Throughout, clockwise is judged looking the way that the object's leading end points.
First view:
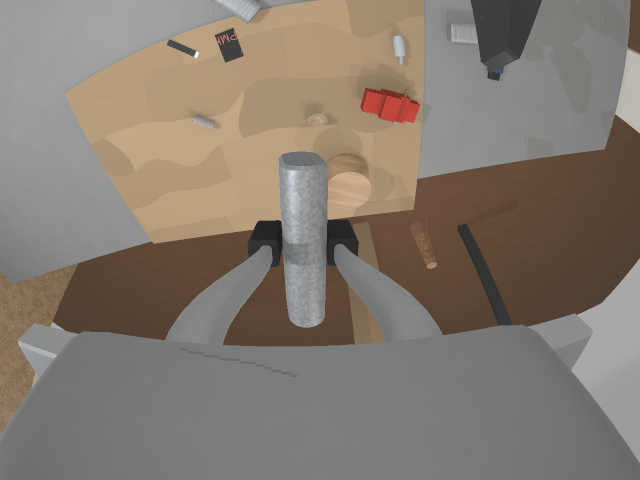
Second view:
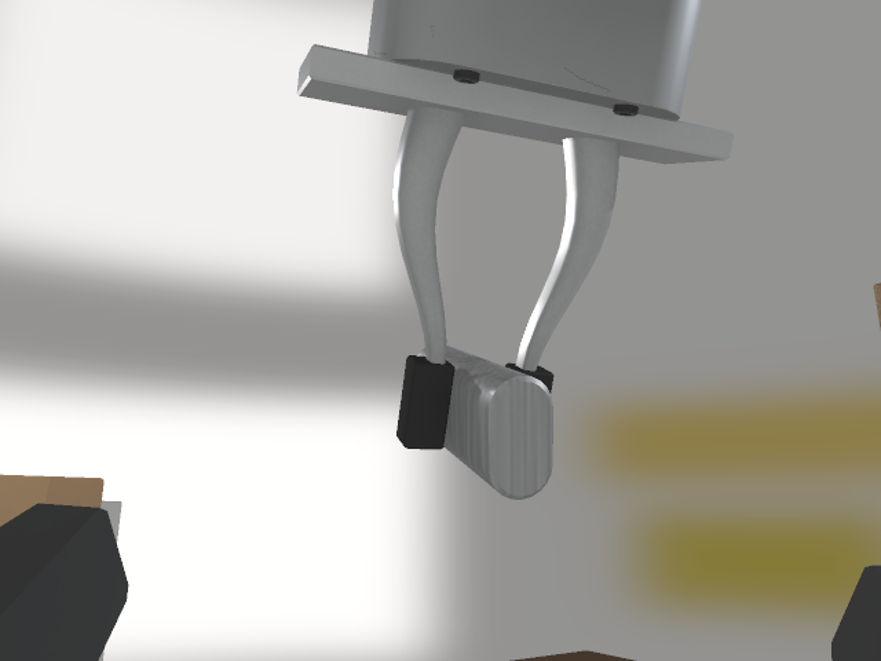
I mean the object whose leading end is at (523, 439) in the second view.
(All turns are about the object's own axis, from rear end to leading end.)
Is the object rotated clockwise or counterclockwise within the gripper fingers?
clockwise
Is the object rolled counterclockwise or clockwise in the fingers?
clockwise
